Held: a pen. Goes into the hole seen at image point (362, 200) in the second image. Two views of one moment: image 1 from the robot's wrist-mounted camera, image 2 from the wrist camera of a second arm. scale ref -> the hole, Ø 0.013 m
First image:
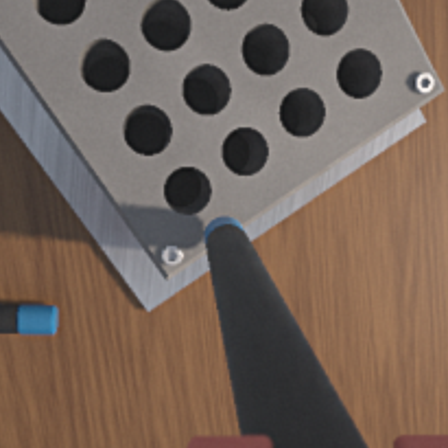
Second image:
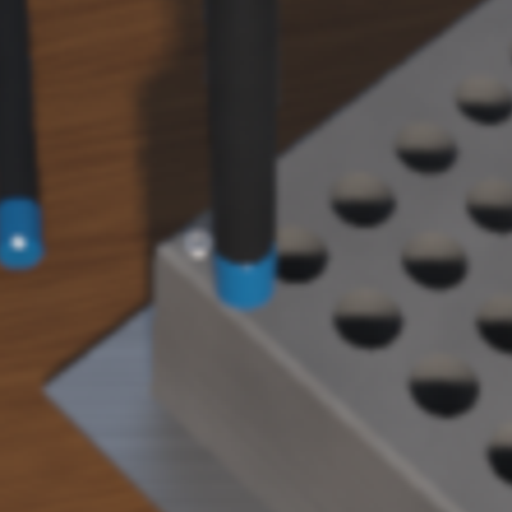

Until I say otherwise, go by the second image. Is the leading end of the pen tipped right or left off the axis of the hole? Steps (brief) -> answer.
Leading end at [244, 287]
50 mm back along its center line: [242, 91]
If it were straight, that would be at [266, 106]
The difference has a component of 27.4 px left
At about 6.55 px/mm, that's 27.4 / 6.55 = 4.2 mm
Its top leans asin(4.2 / 50) = 5° that way, so its leading end points right
Final answer: right
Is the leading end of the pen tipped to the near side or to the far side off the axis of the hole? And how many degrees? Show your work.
Leading end at [244, 287]
50 mm back along its center line: [242, 91]
If it were straight, that would be at [266, 106]
The difference has a component of 12.0 px to the far side
At about 5.04 px/mm, that's 12.0 / 5.04 = 2.4 mm
Its top leans asin(2.4 / 50) = 3° that way, so its leading end points to the near side
Final answer: 3° to the near side
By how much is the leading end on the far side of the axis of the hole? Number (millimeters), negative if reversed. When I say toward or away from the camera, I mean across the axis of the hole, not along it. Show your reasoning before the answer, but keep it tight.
Leading end at [244, 287], hole at [362, 200]
Gap along the axis ≈ 5.5 mm
Pushed straight in, it lands at [242, 304]
Its miss has a component of 123.9 px to the near side
Scale that way ≈ 4.43 px/mm
Offset = 123.9 / 4.43 = 28.0 mm
Final answer: -28.0
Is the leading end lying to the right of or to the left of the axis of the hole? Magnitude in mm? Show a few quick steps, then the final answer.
Leading end at [244, 287], hole at [362, 200]
Gap along the axis ≈ 5.5 mm
Pushed straight in, it lands at [242, 304]
Its miss has a component of 100.0 px left
Scale that way ≈ 5.36 px/mm
Offset = 100.0 / 5.36 = 18.7 mm
Final answer: 18.7 mm left
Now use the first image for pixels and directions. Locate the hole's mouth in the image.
[147, 130]
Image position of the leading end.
[224, 235]
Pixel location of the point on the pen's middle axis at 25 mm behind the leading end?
[231, 256]
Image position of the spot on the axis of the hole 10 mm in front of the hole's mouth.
[148, 128]
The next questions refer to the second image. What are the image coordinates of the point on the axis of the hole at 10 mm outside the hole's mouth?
[369, 168]
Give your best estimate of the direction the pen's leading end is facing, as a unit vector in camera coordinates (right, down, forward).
[0.05, 0.64, 0.76]
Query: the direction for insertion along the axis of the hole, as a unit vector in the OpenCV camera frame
[-0.02, 0.59, 0.80]
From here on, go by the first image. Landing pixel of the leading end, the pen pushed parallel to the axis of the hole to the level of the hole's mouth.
[221, 233]
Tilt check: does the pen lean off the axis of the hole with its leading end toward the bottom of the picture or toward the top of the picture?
up
